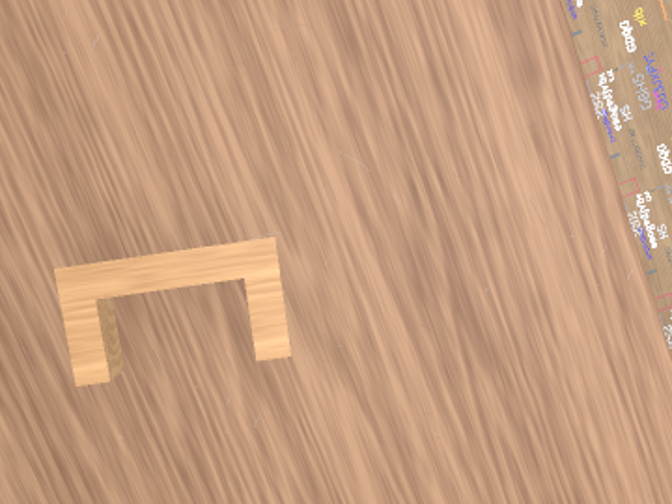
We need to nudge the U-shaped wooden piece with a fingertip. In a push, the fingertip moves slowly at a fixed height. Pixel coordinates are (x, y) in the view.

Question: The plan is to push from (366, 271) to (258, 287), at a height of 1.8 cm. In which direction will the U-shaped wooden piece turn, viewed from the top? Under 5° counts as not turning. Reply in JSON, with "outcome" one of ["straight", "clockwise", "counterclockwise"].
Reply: {"outcome": "straight"}
